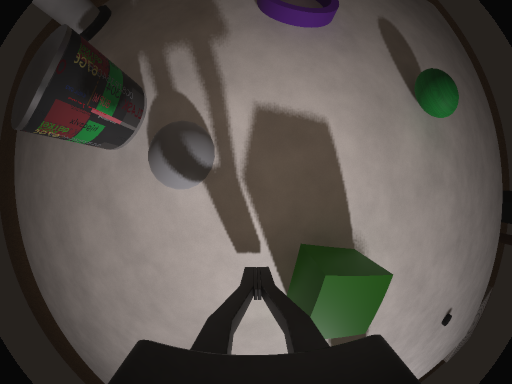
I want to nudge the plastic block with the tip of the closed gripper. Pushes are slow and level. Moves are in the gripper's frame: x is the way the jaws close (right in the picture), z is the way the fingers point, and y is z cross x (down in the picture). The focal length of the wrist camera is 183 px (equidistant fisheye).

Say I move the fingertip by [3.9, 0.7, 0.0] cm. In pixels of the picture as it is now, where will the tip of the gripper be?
[303, 276]

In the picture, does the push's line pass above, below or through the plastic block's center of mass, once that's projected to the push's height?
Through it

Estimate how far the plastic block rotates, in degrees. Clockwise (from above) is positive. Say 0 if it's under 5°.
0
